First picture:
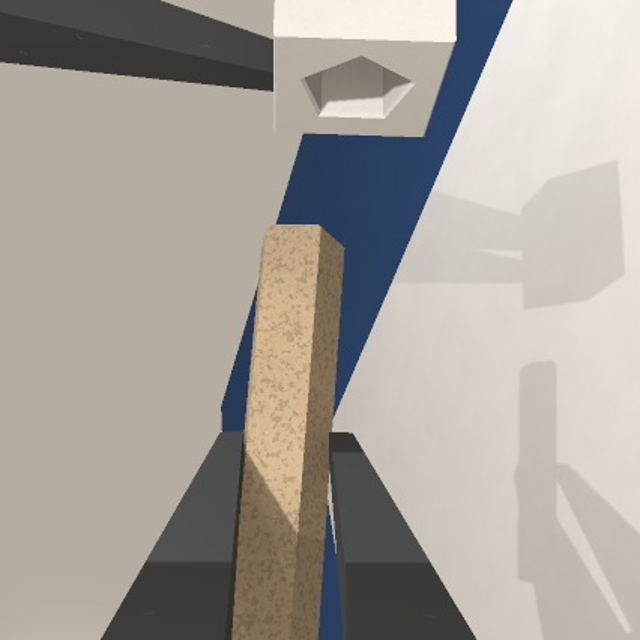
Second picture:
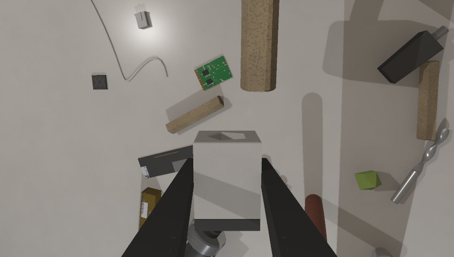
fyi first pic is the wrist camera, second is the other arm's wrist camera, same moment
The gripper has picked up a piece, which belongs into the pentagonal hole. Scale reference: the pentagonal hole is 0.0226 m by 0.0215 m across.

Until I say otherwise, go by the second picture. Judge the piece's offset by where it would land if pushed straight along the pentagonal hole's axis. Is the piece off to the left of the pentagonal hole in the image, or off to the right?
It's off to the right.
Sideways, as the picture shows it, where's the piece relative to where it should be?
Too far right
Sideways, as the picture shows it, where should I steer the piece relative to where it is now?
Further left
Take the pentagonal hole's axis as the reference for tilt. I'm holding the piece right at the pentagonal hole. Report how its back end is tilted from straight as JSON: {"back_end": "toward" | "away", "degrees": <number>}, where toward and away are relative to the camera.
{"back_end": "toward", "degrees": 3}
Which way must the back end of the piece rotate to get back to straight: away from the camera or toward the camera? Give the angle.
Away from the camera, 3°
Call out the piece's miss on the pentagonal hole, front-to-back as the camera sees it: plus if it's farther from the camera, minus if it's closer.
-9.6 mm
